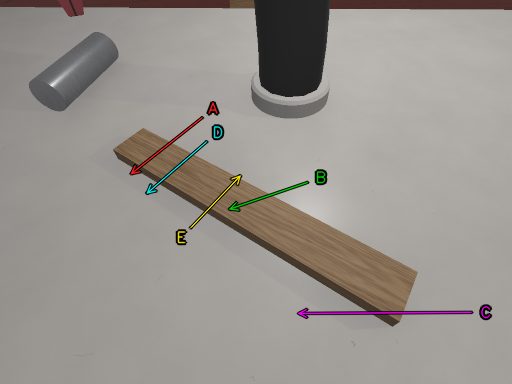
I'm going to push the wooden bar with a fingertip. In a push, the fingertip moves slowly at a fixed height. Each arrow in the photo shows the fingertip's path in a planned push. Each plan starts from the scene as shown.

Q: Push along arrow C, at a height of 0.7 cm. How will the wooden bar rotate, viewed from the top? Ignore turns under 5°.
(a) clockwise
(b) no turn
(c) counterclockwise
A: a

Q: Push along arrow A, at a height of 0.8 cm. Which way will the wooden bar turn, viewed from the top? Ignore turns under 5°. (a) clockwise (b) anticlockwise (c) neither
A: b

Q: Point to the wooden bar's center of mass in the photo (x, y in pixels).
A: (239, 204)
